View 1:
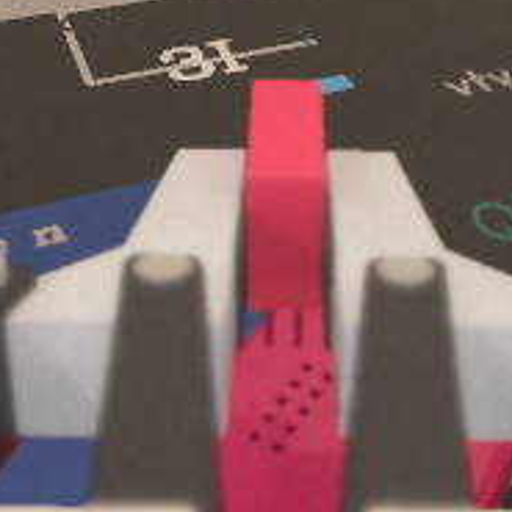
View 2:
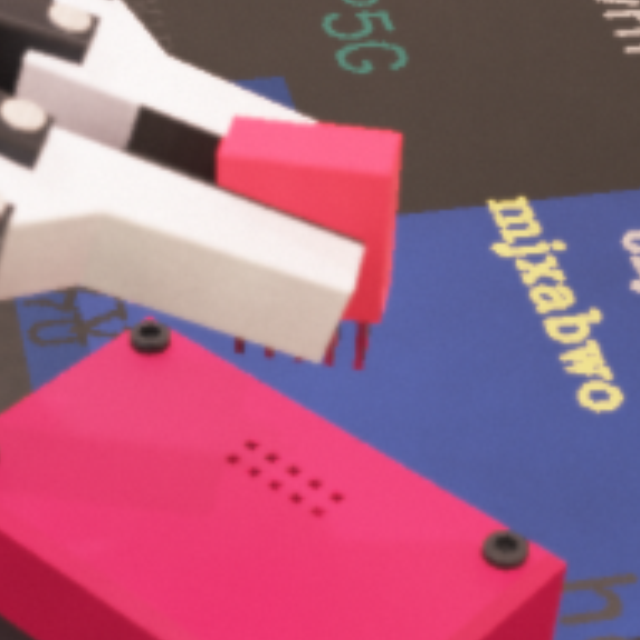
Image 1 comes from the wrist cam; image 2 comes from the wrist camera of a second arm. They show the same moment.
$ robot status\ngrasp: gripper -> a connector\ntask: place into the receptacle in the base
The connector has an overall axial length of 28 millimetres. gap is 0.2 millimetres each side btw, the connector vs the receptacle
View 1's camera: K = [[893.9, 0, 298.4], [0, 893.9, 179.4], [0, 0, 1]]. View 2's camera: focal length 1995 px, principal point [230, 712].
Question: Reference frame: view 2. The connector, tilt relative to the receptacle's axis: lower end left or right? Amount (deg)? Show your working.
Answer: Lower end at [301, 349]
20 mm back along its center line: [308, 205]
If it were straight, that would be at [308, 205]
The difference has a component of 0.0 px left
At about 9.18 px/mm, that's 0.0 / 9.18 = 0.0 mm
Its top leans asin(0.0 / 20) = 0° that way
=> 0°

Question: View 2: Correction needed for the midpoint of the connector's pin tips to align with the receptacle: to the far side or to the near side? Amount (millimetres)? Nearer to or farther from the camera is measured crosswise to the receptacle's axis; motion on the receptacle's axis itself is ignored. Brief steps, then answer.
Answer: View 2: lower end at [301, 349], receptacle at [284, 477]
View 1: lower end at [284, 303], receptacle at [292, 404]
Let g be the gap along the axis, d the offset away from view 2's camera, and s the offset to the right in view 2
s ≈ 1.5 mm
In view 2 it looks 14.9 mm out along the axis: 0.74 g + 0.68 d = 14.9
In view 1 it looks -1.5 mm across the axis (right is positive): -0.99 d - 0.17 s = -1.5
Solving: g = 19.0 mm, d = 1.3 mm
=> 1.3 mm to the near side

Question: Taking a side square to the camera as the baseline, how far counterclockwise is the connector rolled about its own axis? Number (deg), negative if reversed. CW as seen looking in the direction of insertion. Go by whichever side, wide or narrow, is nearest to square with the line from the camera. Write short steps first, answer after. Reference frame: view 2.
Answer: Across its lower end, its midline runs from [238, 341] to [365, 357]
Square to the camera, that would run from [237, 347] to [366, 351]
So it's rolled about 8° clockwise
=> -8

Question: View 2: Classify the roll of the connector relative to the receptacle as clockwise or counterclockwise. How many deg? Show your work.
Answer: Across its lower end, its midline runs from [238, 341] to [365, 357]
Matched to the receptacle, that would run from [253, 321] to [351, 377]
So it's rolled about 31° counterclockwise
=> 31° counterclockwise

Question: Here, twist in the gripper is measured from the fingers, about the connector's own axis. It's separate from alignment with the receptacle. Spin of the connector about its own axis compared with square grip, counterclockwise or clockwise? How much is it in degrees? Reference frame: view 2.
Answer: 0°
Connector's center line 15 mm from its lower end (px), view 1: [285, 213]
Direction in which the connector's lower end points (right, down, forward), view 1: [-0.02, 0.79, 0.62]
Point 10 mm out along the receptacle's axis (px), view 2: [286, 415]
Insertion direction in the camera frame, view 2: [-0.01, 0.65, 0.76]
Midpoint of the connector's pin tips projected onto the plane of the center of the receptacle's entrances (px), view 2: [296, 470]
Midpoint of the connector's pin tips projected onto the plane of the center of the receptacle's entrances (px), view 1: [282, 397]

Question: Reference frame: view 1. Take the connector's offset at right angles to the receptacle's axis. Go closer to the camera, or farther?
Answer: Closer.
